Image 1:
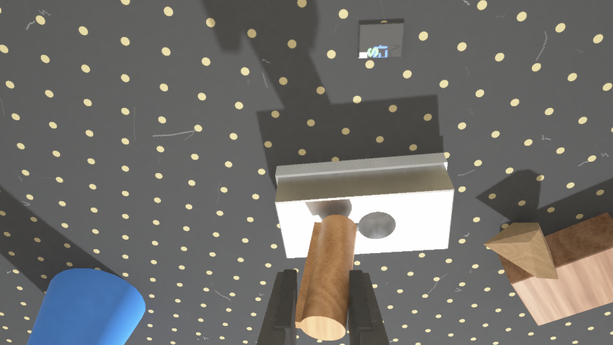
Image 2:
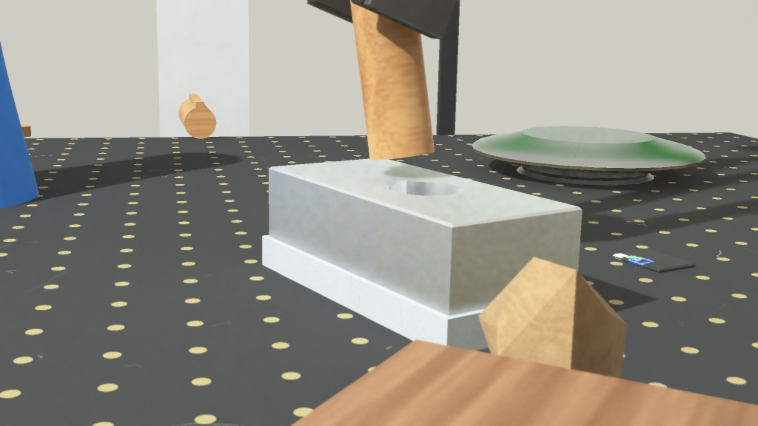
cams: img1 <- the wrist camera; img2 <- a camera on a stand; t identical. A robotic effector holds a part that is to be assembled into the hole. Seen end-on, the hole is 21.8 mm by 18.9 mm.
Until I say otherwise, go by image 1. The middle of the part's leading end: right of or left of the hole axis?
Left
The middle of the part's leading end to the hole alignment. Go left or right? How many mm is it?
Right, 19 mm
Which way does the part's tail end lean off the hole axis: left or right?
Left
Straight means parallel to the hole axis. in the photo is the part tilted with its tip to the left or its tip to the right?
right
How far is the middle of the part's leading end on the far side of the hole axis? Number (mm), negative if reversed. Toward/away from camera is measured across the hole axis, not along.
-6
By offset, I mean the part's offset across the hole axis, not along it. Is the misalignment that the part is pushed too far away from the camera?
No
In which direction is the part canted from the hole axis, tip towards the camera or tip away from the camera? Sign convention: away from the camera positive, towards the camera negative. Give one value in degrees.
-4
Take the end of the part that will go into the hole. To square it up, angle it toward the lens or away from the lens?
Away from the lens
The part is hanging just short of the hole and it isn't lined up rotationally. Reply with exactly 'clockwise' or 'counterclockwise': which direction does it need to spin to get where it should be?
counterclockwise
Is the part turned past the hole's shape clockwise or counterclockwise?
clockwise
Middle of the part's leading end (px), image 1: [338, 227]
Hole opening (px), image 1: [376, 225]
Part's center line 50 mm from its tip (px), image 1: [323, 321]
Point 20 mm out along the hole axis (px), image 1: [381, 255]
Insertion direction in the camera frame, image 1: [0.03, -0.59, 0.81]
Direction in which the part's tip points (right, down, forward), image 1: [0.17, -0.65, 0.74]
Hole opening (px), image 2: [425, 188]
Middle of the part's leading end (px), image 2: [402, 155]
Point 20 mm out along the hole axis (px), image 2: [428, 110]
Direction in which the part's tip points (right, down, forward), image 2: [0.12, 0.98, 0.12]
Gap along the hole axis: 6 mm
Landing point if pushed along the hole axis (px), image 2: [401, 175]
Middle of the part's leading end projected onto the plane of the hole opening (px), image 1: [338, 219]
